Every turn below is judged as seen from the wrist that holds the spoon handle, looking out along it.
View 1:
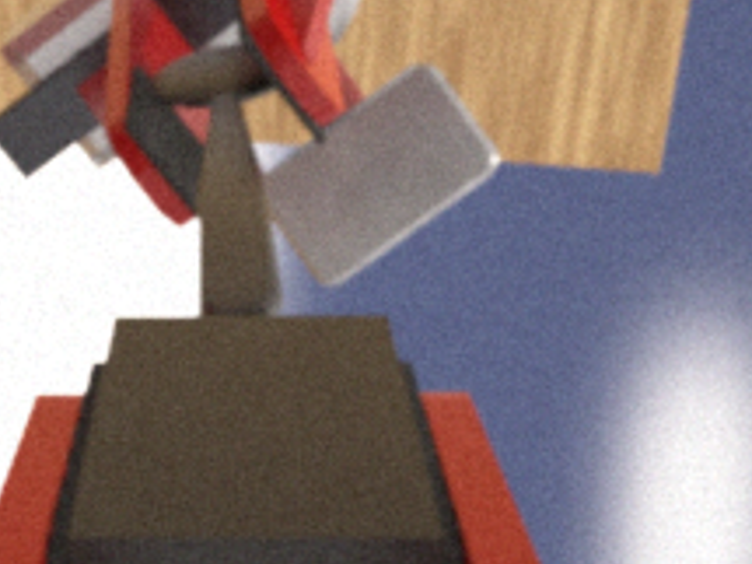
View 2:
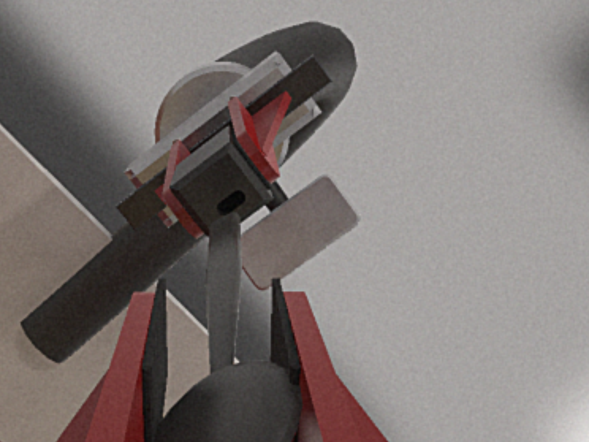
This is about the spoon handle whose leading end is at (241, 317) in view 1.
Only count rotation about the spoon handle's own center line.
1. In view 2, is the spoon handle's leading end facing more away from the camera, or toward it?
Away
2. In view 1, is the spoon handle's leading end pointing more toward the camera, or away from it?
Toward
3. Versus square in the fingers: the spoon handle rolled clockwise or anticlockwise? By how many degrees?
Anticlockwise, 28°
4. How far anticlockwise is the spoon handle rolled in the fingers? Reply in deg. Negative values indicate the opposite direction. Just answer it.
28
